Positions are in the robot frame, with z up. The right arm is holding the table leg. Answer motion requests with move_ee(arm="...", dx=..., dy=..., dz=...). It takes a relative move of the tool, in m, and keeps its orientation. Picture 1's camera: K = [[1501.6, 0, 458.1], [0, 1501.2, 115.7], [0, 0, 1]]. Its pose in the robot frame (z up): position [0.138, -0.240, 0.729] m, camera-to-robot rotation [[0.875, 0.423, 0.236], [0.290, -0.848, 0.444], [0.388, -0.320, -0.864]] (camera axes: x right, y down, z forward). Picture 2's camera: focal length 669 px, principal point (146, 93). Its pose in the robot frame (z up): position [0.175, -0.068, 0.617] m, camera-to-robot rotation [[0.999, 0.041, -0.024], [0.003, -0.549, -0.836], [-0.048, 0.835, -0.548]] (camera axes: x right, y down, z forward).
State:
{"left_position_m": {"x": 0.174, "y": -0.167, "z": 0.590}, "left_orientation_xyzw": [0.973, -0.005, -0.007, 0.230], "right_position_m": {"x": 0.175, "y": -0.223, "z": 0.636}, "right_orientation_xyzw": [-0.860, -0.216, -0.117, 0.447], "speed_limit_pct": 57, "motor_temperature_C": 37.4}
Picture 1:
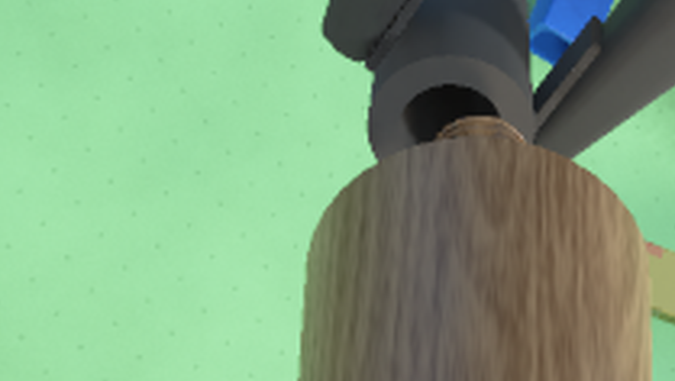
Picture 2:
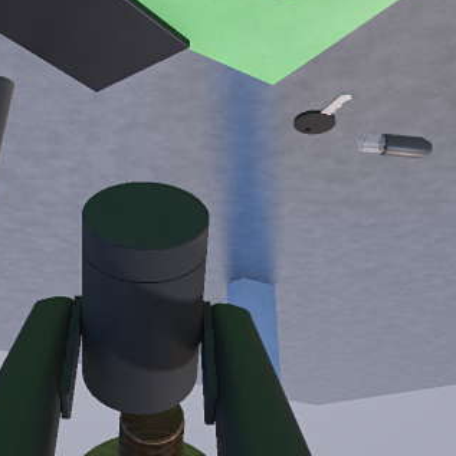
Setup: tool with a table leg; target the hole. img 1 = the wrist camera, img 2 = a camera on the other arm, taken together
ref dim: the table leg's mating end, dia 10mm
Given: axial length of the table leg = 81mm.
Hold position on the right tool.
move_ee(arm="right", dx=0.000, dy=0.000, dz=0.000)

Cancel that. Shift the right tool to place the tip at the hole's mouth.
move_ee(arm="right", dx=-0.002, dy=0.004, dz=-0.006)
